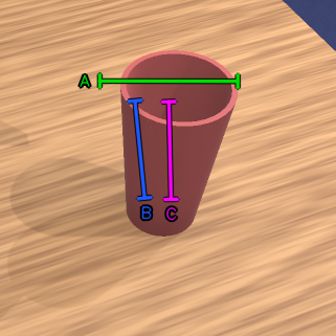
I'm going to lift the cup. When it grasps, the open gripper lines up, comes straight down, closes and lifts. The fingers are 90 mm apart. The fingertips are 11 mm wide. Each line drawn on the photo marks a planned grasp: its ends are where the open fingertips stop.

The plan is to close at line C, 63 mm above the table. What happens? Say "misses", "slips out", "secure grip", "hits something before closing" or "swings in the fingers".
secure grip
